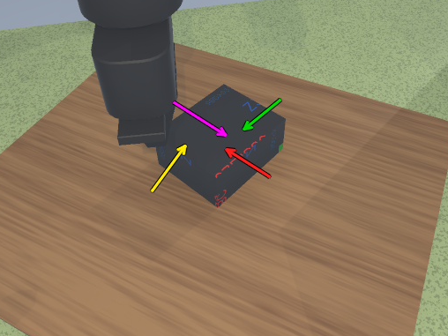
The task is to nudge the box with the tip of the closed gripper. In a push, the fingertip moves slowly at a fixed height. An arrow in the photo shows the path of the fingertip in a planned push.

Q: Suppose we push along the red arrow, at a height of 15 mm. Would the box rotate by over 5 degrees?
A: No
